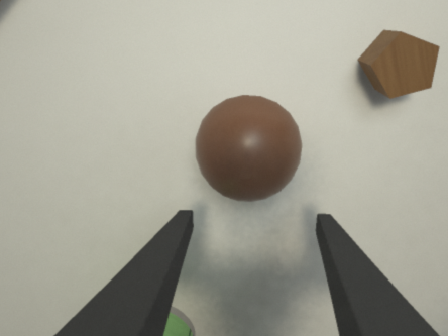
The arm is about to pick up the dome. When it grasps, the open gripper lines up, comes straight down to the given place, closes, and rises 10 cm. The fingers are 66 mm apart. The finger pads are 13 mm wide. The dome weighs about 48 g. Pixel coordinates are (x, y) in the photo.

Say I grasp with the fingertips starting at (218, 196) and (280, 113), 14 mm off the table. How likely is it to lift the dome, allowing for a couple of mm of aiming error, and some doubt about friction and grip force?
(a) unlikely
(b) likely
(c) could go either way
c
